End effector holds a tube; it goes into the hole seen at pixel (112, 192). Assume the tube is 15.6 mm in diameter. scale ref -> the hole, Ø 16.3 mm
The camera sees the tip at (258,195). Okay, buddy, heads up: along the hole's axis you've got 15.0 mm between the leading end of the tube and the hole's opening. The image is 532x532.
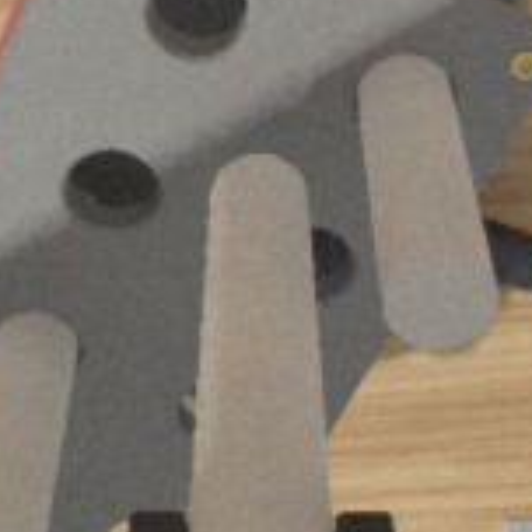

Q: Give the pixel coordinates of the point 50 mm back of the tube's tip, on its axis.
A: (259,355)
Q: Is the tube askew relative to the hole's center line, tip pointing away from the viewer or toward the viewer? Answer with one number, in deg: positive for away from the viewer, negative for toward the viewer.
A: 7
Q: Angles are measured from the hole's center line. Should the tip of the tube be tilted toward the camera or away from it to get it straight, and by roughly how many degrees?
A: Toward the camera, 7°
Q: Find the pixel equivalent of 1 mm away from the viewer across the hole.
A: 4.9
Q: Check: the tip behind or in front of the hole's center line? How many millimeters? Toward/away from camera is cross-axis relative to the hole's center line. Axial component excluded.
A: In front, 11.2 mm
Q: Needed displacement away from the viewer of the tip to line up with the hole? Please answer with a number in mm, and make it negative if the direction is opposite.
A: 11.2
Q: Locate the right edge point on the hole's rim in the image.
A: (158,196)
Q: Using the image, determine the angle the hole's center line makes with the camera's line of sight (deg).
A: 32°
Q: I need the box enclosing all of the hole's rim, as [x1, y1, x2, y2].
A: [65, 152, 158, 231]
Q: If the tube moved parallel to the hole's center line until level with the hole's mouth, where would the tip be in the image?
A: (259,148)
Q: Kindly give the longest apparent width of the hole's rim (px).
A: 94 px
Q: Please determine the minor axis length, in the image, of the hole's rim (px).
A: 79 px
